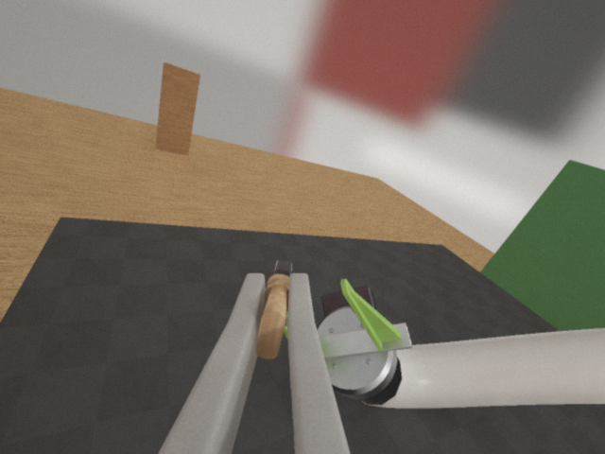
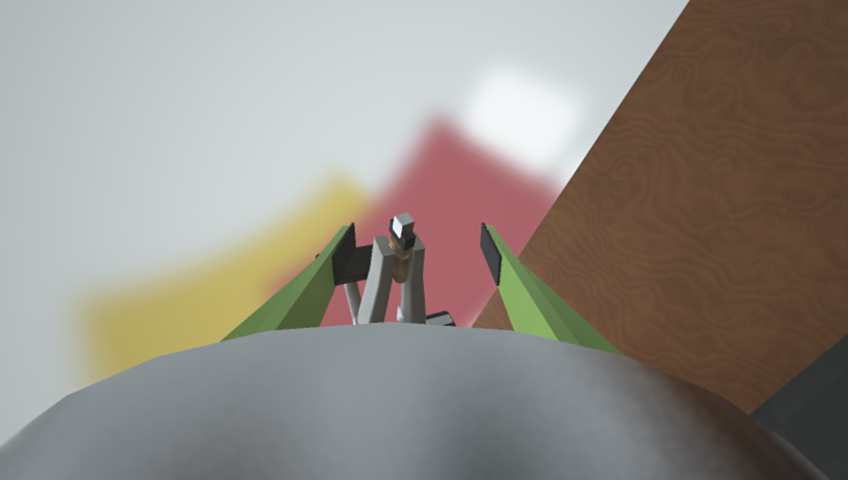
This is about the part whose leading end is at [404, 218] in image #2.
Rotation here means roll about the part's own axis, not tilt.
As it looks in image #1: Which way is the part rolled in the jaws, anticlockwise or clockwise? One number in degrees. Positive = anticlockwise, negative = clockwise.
-12
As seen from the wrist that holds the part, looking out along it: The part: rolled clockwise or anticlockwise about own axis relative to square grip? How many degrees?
Clockwise, 12°
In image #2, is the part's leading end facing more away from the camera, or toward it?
Toward
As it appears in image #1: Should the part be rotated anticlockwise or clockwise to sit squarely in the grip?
Anticlockwise
